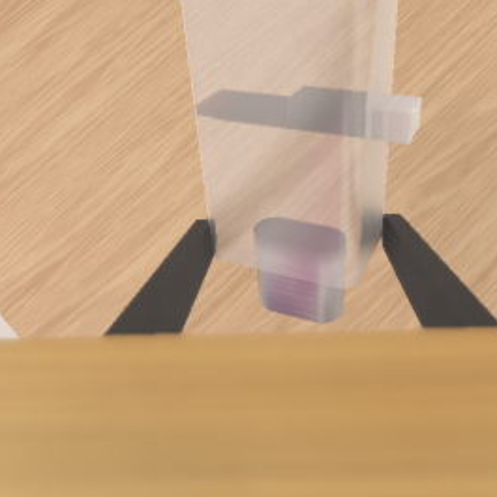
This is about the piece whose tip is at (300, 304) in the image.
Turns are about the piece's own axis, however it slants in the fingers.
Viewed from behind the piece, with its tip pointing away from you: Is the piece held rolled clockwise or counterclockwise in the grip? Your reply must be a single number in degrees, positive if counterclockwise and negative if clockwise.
-23
